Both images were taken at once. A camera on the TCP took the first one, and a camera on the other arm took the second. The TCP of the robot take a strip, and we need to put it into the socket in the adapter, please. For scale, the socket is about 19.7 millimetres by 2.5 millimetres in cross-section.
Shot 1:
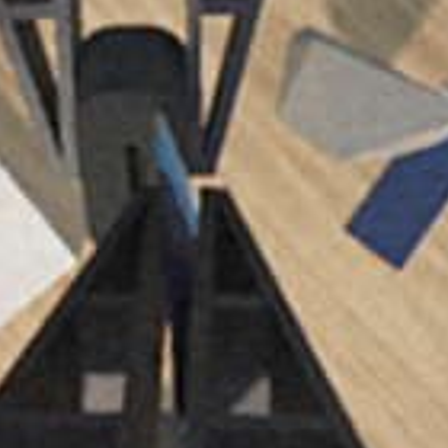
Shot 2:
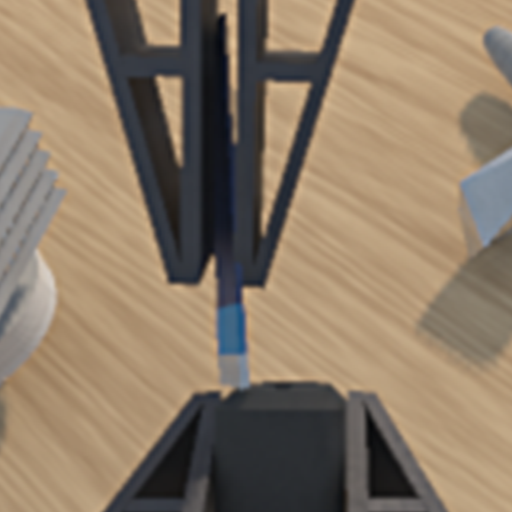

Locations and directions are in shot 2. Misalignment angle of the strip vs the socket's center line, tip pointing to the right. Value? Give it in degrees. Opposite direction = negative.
3
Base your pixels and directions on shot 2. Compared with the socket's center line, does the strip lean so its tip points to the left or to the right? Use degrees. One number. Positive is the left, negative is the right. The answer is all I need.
-3
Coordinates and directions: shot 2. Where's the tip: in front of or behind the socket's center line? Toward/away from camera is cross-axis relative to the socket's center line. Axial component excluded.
In front
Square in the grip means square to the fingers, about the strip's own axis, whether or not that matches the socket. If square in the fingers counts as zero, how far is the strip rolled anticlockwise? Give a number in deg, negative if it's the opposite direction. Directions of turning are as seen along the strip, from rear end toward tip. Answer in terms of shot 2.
13
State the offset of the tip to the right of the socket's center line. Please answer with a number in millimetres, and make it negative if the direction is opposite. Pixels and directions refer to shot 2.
-6.1
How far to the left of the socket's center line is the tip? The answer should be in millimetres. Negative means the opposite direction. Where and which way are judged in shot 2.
6.1
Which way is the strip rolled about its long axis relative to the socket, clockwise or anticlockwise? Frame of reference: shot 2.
Anticlockwise
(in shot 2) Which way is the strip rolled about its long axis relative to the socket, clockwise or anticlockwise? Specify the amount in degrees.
13 deg anticlockwise
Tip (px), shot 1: (174, 154)
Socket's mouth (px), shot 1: (138, 188)
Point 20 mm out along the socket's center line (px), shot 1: (135, 302)
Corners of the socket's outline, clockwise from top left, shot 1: (126, 145), (143, 145), (150, 229), (133, 229)
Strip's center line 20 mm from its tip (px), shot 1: (183, 268)
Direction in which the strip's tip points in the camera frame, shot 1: [-0.08, -0.72, 0.69]
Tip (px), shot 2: (233, 385)
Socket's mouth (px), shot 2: (280, 385)
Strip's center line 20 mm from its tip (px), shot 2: (225, 228)
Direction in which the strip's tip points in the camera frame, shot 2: [0.06, 1.00, -0.01]
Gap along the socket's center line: 0.3 mm
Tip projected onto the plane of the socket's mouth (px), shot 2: (233, 387)
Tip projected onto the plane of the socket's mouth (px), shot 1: (174, 152)
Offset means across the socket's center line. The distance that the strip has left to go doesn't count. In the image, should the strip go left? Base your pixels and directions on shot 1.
Yes
